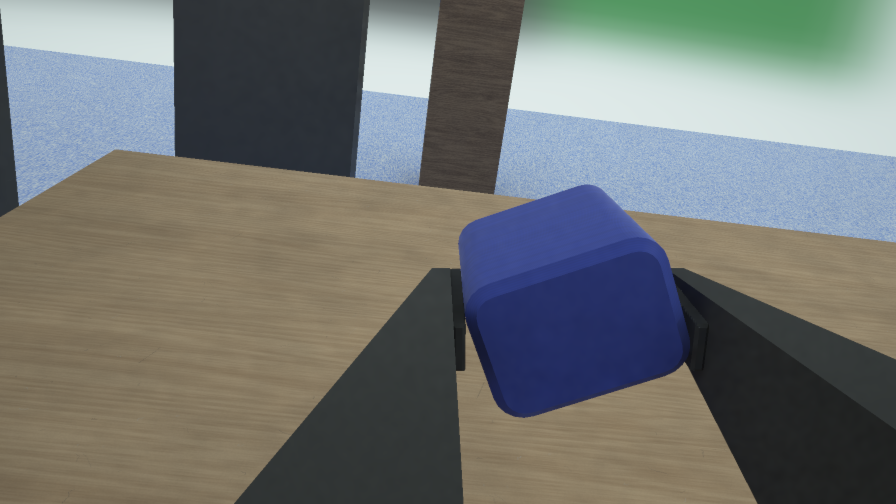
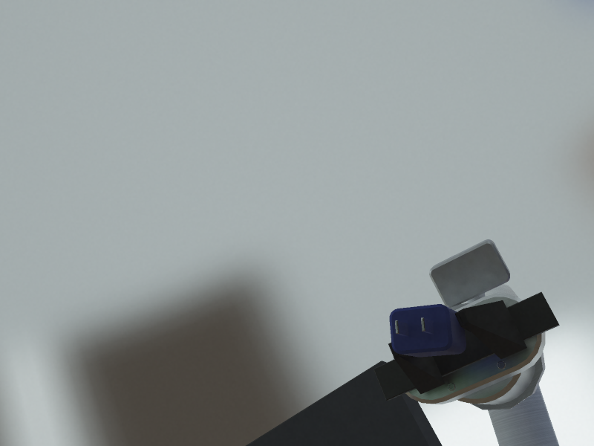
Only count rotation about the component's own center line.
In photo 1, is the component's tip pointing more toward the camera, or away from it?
away
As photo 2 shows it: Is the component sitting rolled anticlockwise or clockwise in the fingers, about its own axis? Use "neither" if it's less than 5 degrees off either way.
clockwise
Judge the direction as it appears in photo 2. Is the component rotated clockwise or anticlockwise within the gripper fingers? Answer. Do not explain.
clockwise
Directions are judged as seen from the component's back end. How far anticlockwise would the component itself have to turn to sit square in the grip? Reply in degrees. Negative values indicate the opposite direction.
-19
